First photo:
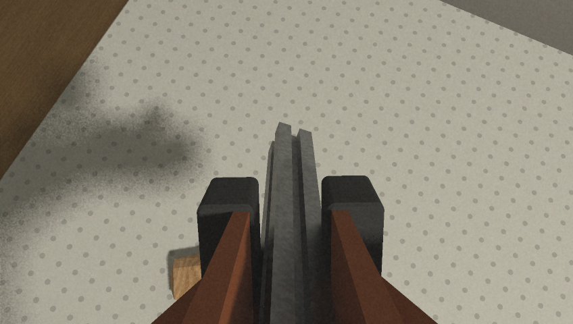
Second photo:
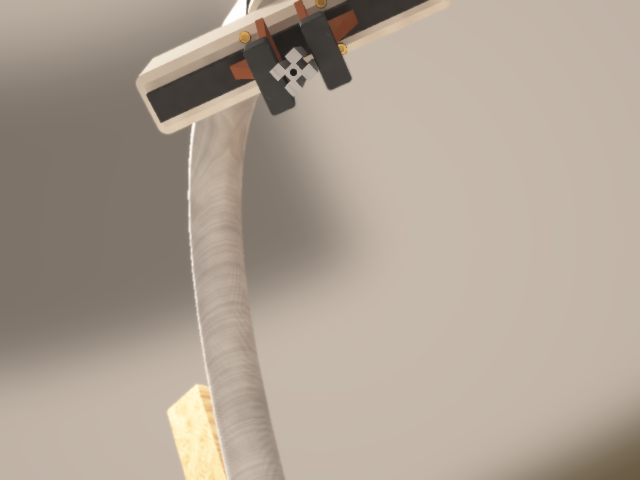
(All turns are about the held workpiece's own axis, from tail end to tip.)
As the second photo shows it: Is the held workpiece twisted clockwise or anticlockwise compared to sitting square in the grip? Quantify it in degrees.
Anticlockwise, 20°
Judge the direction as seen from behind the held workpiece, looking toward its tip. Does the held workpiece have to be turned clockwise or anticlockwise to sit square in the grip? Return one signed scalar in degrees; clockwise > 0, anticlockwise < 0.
-20
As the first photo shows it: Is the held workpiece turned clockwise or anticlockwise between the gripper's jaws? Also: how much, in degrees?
Clockwise, 20°
